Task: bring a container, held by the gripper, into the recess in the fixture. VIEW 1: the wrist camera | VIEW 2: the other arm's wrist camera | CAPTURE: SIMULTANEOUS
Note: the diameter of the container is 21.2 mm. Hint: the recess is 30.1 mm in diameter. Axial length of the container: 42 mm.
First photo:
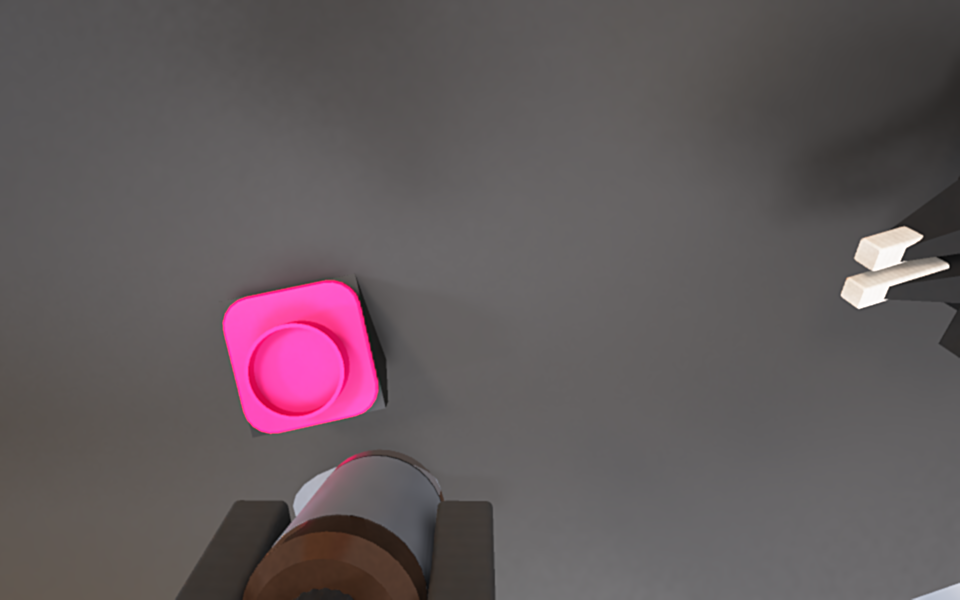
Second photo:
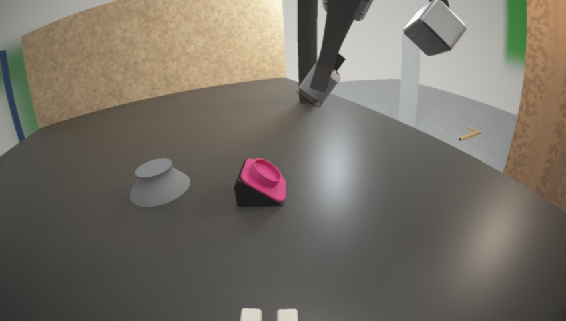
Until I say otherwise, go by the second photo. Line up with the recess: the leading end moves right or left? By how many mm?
Right, 7.0 mm
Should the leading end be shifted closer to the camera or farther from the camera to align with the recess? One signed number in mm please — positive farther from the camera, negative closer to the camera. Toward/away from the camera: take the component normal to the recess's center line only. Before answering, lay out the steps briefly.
The second photo: leading end at [307, 100], recess at [268, 169]
The first photo: leading end at [384, 506], recess at [294, 372]
Let g be the gap along the axis, d the offset away from the second photo's camera, and s the offset to the right in the second photo
s ≈ -7.0 mm
In the second photo it looks 57.4 mm out along the axis: 0.89 g + 0.45 d + 0.01 s = 57.4
In the first photo it looks 0.8 mm out along the axis: 0.34 g + 0.79 d - 0.51 s = 0.8
Solving: g = 84.8 mm, d = -40.0 mm
Final answer: 40.0
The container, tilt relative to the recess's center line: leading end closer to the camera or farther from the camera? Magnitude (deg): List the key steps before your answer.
If it were straight, the container would be seen about 81° from end-on
It's seen about 87° from end-on
Its rear end leans 87 - 81 = 6° farther from the camera, so its leading end points closer to the camera
Final answer: Closer, 6 degrees
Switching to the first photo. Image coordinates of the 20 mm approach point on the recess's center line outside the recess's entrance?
[273, 386]
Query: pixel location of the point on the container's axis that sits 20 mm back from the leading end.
[350, 579]
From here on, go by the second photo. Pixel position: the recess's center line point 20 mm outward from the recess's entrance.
[278, 154]
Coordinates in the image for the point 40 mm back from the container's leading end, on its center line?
[338, 57]
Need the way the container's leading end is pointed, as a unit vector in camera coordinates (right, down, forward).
[-0.56, 0.77, 0.30]
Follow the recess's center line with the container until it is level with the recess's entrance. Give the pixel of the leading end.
[249, 181]
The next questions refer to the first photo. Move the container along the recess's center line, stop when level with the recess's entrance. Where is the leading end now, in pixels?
[414, 389]
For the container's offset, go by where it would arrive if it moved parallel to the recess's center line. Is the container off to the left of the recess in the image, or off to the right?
It's off to the right.
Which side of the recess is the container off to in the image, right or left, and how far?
Right, 39.9 mm
